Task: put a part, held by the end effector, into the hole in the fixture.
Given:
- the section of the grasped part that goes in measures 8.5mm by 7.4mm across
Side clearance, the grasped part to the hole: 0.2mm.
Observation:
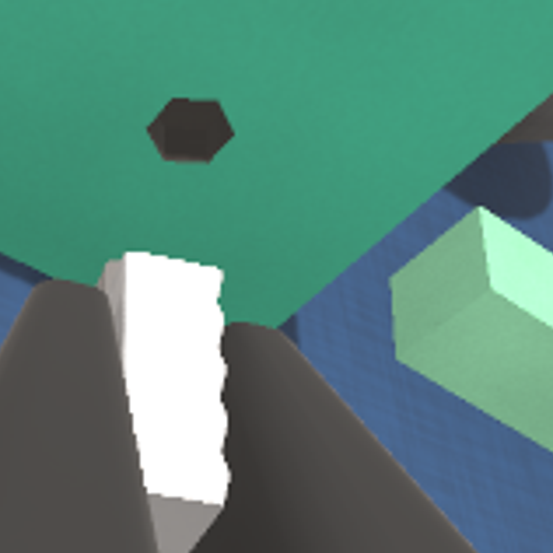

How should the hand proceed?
Swing the part's rear end 4° to the near side, pivoting on its tip. Twist it 17° clockwise, as seen from its rear end. Move the part 4.6 mm right and 1.9 mm to the far side. Then push it straight in.

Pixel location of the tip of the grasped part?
(139, 284)

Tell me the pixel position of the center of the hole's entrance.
(190, 131)

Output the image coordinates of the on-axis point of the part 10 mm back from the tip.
(138, 376)

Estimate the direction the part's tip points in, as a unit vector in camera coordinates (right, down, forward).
[0.07, -0.84, 0.54]

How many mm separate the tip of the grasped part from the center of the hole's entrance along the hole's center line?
23.4 mm

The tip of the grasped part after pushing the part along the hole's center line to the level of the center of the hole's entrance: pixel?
(144, 117)
